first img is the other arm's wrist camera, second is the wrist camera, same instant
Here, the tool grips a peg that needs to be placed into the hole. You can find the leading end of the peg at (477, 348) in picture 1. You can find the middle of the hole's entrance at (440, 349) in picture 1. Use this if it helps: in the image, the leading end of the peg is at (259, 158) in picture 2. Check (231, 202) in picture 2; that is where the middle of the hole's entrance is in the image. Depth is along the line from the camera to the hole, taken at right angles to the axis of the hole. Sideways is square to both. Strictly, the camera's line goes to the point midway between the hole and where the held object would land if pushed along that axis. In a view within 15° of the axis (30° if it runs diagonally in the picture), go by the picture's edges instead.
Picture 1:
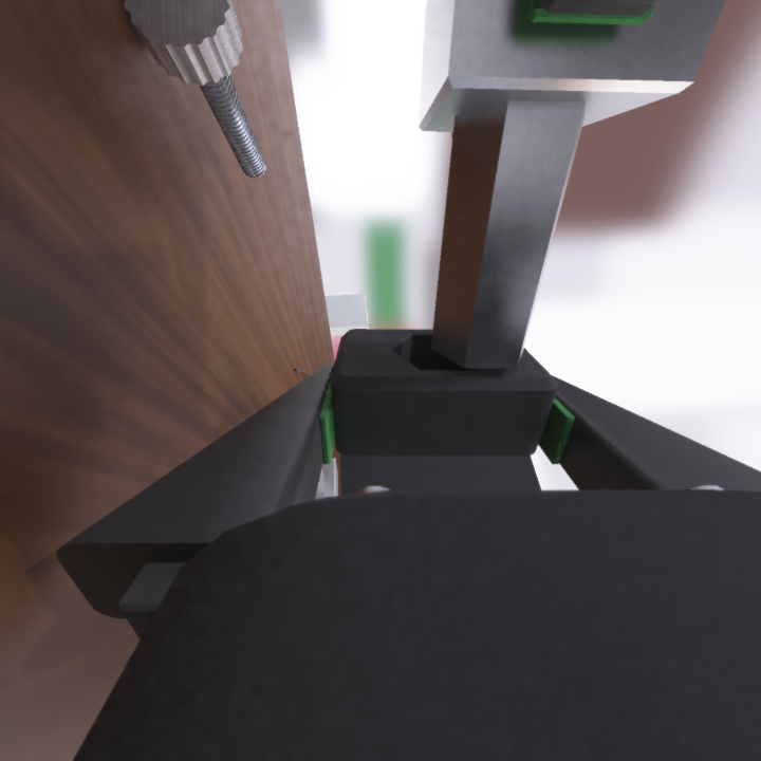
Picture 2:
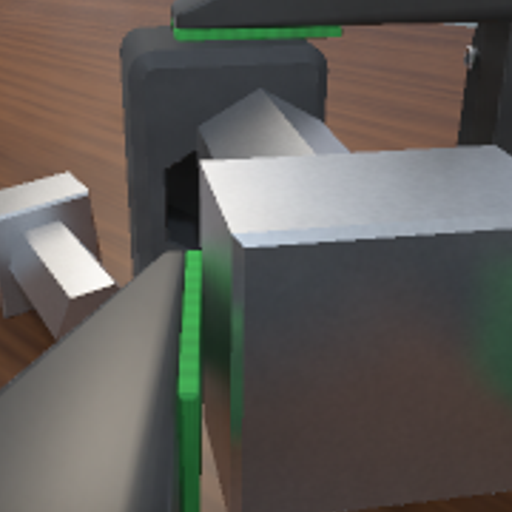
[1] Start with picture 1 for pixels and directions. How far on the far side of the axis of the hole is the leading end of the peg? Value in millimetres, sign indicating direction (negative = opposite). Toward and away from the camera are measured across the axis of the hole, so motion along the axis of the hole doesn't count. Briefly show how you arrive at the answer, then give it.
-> Picture 1: tip at (477, 348), hole at (440, 349)
Picture 2: tip at (259, 158), hole at (231, 202)
Let g be the gap along the axis, d the offset away from picture 1's camera, and s the offset to the right in picture 1
s ≈ 9.7 mm
In picture 1 it looks 1.1 mm out along the axis: 0.91 g + 0.42 d - 0.03 s = 1.1
In picture 2 it looks -4.7 mm out along the axis: 0.41 g - 0.6 d - 0.69 s = -4.7
Solving: g = 2.3 mm, d = -1.7 mm
=> -1.7
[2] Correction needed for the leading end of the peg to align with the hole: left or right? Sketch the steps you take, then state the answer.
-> Tip at (477, 348), hole at (440, 349)
Gap along the axis ≈ 2.3 mm
Pushed straight in, it lands at (476, 356)
Its miss has a component of 36.4 px right
Scale that way ≈ 3.75 px/mm
Offset = 36.4 / 3.75 = 9.7 mm
=> Left
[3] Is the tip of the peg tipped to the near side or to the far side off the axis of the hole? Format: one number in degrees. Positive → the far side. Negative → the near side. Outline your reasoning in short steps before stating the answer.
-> If it were straight, the peg would be seen about 66° from end-on
It's seen about 66° from end-on
Its tail end leans 66 - 66 = 0°
=> 0
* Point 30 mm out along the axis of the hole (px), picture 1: (454, 232)
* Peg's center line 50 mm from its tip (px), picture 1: (522, 105)
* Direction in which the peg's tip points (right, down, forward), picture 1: [-0.01, 0.87, 0.48]
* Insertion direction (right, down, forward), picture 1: [-0.01, 0.87, 0.49]
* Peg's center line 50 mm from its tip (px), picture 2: (343, 291)
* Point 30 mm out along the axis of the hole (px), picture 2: (268, 276)
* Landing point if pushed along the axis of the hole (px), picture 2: (256, 154)
